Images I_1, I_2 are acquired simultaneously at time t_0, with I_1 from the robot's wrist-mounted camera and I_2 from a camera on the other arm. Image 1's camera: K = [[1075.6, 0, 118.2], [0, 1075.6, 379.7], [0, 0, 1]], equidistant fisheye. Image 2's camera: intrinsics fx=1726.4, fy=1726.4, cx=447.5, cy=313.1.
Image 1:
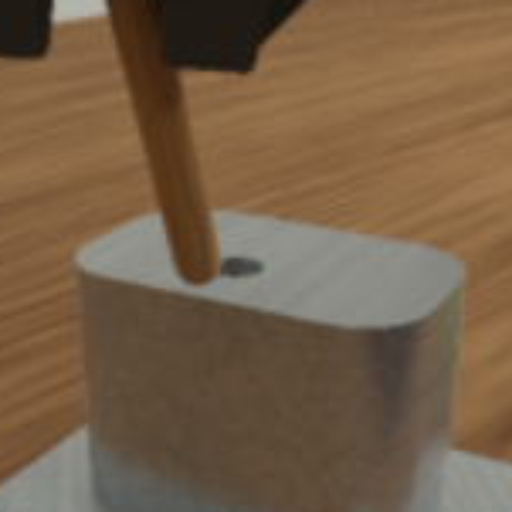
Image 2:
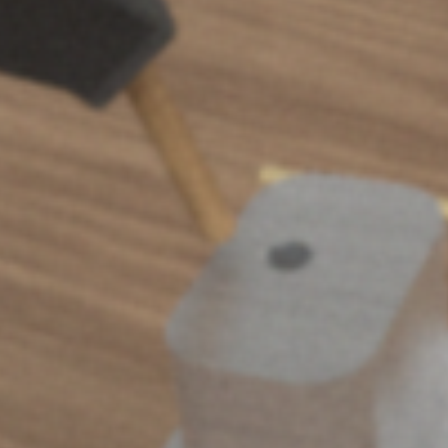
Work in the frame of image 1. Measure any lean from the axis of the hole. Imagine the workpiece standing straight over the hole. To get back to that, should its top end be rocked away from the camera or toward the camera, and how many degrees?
Away from the camera, 18 degrees.
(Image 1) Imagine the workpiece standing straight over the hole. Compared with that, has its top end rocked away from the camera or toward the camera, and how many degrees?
Toward the camera, 18 degrees.
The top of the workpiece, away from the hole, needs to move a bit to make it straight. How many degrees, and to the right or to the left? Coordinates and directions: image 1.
9° to the right
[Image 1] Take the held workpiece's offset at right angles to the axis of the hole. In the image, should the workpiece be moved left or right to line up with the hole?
Right
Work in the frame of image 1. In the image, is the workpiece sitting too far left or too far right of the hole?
Left
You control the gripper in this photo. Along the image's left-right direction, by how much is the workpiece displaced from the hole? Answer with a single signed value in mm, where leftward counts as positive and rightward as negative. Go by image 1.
+3.3 mm
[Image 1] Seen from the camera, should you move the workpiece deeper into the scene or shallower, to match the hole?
Deeper
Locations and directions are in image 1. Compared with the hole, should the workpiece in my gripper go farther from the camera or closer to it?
It should go farther from the camera.
